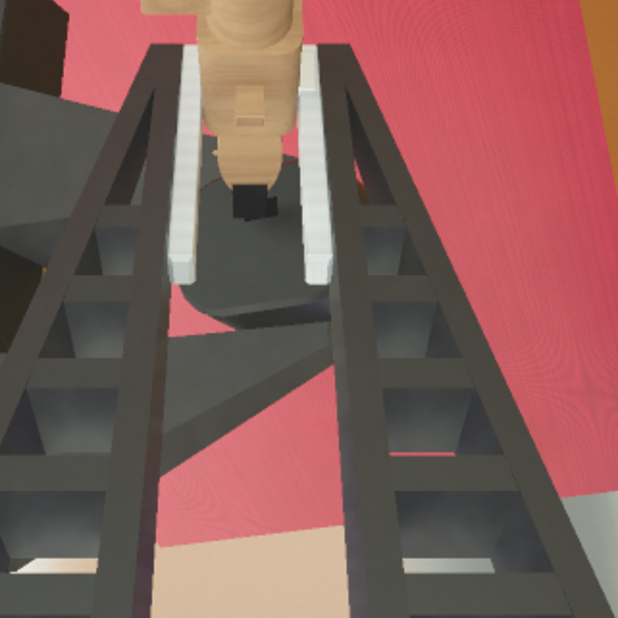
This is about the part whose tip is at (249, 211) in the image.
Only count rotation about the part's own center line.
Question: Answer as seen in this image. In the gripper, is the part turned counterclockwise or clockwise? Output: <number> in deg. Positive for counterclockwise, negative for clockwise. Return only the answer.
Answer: 0
